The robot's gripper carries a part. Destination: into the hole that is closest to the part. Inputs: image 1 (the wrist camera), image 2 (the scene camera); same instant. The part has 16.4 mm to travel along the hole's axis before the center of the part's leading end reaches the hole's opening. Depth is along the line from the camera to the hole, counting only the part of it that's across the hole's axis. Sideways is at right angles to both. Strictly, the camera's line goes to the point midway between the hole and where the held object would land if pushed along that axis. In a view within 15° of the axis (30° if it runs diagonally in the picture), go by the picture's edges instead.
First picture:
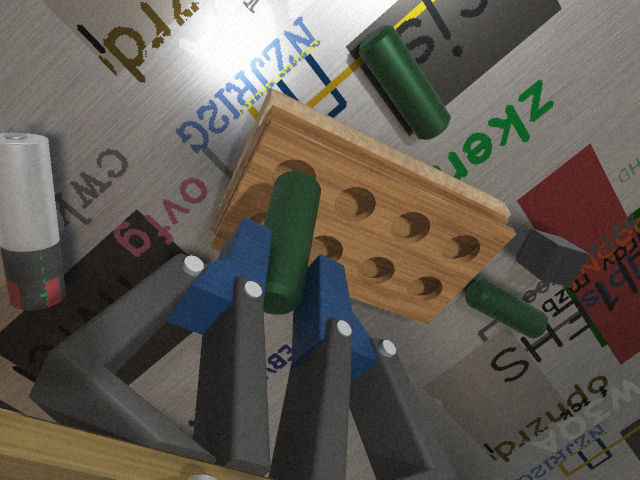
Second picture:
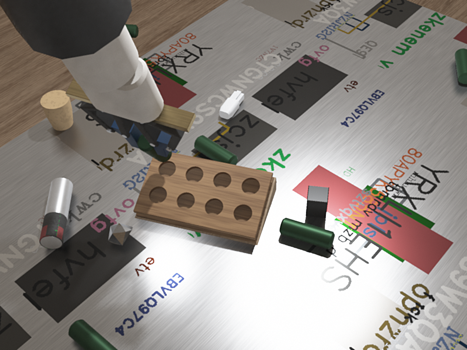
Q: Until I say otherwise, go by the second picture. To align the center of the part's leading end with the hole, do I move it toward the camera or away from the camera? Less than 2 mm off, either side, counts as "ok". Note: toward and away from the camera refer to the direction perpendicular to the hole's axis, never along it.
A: Toward
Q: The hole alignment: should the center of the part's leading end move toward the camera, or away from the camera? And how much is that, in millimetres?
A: Toward, 7 mm
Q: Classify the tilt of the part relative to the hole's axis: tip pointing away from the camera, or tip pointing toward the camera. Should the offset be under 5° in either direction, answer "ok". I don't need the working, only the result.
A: Away
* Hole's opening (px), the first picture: x=294, y=178
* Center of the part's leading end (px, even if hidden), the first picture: x=298, y=184
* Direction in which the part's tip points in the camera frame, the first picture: [0.13, -0.78, 0.62]
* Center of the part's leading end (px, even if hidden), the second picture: x=164, y=154
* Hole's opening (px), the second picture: x=167, y=168
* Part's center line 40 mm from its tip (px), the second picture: x=149, y=144
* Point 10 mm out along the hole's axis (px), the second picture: x=164, y=164
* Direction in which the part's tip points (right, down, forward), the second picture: [0.22, 0.18, 0.96]
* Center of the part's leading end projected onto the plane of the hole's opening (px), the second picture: x=167, y=161
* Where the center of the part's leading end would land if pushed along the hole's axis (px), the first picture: x=299, y=162
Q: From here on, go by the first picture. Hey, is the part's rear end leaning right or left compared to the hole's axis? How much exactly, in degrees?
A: Left, 8°
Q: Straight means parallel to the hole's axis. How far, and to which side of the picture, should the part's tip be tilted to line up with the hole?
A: 8° to the left
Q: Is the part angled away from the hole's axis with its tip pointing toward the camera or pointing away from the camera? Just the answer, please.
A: Toward
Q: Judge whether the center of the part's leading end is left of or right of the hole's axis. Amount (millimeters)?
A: Right, 2 mm
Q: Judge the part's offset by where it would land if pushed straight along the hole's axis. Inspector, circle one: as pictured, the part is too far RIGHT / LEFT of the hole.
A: Right
